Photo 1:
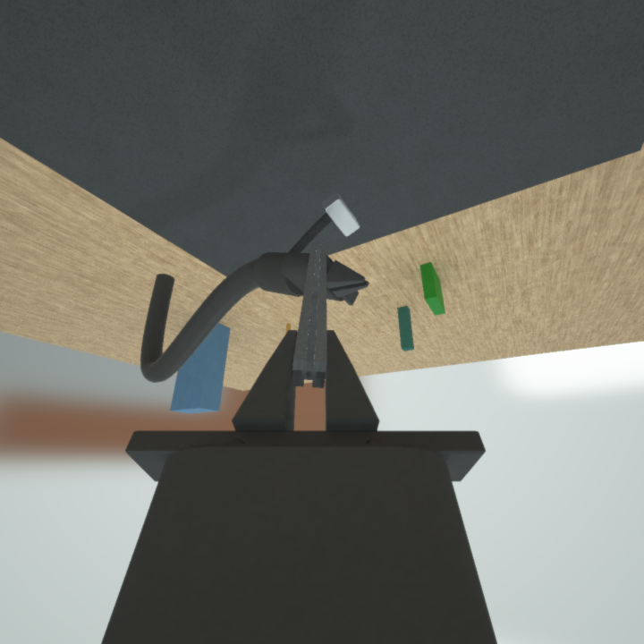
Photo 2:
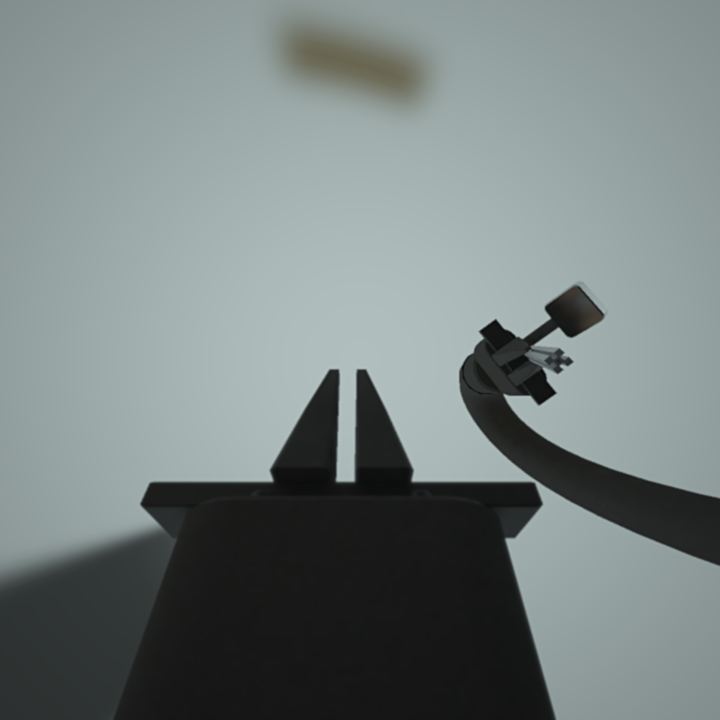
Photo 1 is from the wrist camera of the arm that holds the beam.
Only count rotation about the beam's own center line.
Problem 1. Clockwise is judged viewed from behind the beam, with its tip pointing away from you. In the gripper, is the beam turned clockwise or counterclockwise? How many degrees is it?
5° clockwise
